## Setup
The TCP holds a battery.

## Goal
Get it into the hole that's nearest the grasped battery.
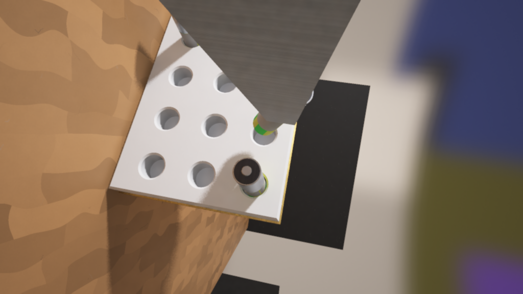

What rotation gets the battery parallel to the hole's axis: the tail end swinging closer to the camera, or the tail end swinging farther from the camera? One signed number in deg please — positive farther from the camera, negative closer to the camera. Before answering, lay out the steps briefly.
Tip at [264, 124]
10 mm back along its center line: [269, 119]
If it were straight, that would be at [263, 117]
The difference has a component of 2.1 px closer to the camera
At about 1.61 px/mm, that's 2.1 / 1.61 = 1.3 mm
Its tail end leans asin(1.3 / 10) = 7° that way, so its tip points farther from the camera
Answer: 7
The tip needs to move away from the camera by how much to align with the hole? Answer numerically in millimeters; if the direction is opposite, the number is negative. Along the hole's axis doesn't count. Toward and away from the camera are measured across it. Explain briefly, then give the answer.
Tip at [264, 124], hole at [263, 133]
Gap along the axis ≈ 14.6 mm
Pushed straight in, it lands at [265, 132]
Its miss has a component of 0.2 px farther from the camera
Scale that way ≈ 1.42 px/mm
Offset = 0.2 / 1.42 = 0.1 mm
Answer: -0.1
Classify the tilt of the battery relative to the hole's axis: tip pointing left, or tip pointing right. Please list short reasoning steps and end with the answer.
Tip at [264, 124]
10 mm back along its center line: [269, 119]
If it were straight, that would be at [263, 117]
The difference has a component of 5.9 px right
At about 1.76 px/mm, that's 5.9 / 1.76 = 3.4 mm
Its tail end leans asin(3.4 / 10) = 20° that way, so its tip points left
Answer: left
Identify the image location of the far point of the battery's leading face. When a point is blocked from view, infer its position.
[262, 113]
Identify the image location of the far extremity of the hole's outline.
[262, 122]
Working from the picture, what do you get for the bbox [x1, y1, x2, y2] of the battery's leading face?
[252, 113, 275, 135]
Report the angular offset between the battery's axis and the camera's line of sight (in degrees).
25°
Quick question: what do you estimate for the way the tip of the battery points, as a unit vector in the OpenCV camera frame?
[-0.29, 0.22, 0.93]
